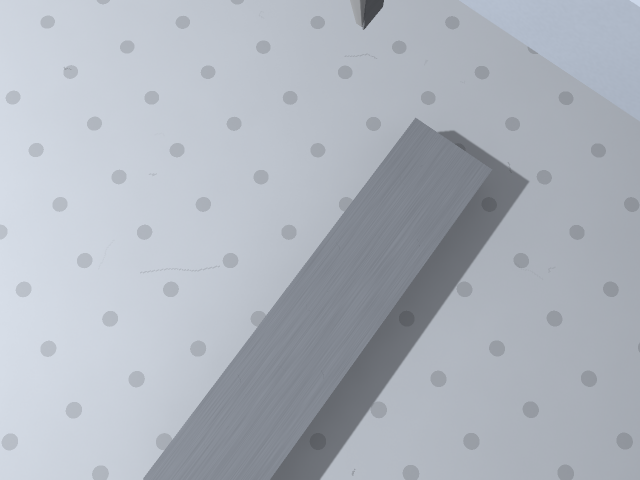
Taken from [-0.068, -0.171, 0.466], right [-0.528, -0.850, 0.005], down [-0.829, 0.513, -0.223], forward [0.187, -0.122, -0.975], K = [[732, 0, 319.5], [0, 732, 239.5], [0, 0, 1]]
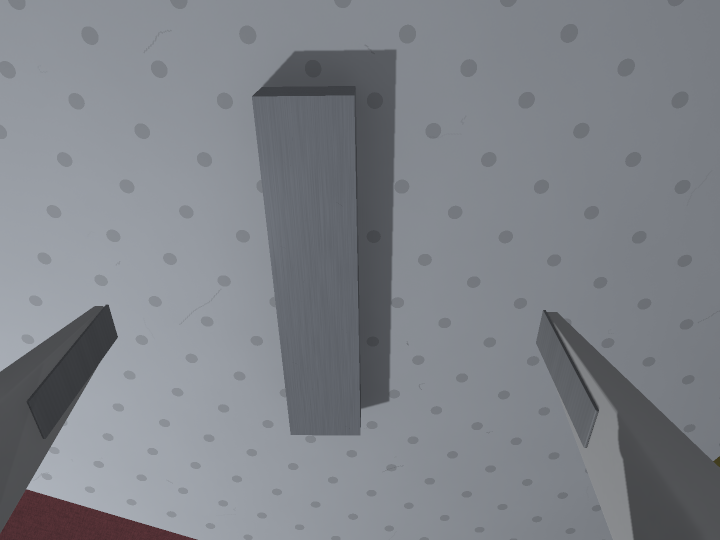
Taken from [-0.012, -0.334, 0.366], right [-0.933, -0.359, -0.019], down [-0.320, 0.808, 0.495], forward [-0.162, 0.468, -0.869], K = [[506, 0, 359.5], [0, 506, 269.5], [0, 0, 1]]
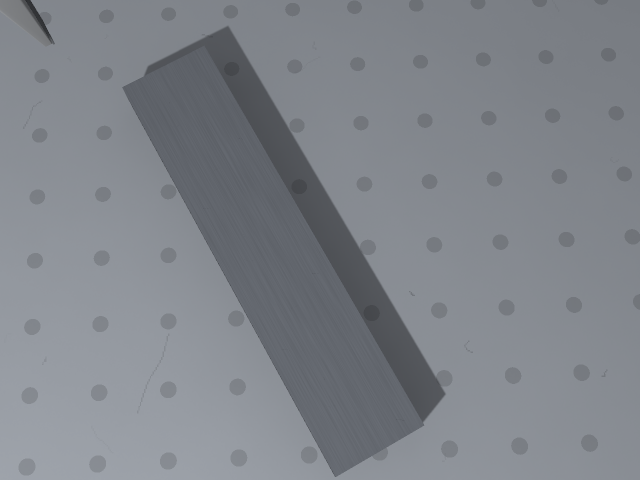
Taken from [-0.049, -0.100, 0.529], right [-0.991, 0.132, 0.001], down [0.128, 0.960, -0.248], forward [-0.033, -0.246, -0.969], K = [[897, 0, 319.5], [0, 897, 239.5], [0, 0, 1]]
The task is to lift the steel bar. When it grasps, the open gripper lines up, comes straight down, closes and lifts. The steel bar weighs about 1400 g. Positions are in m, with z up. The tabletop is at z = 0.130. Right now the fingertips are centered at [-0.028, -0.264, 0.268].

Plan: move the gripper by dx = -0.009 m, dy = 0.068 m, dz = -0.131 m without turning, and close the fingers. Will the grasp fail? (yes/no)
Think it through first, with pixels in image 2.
Open fingertips: [223, 279] and [415, 281]
Their height above the table: 0.006 m
Way in: clear.
The fingers overlap it by 0.015 m from their tips.
Width at the pads: 0.041 m
Once gripped, the pads press on it head-on.
Weight: about 1400 g
Center of mass: [318, 286], 0.001 m horizontally from the middle of where it's gripped
The pads can hold that.
Answer: no
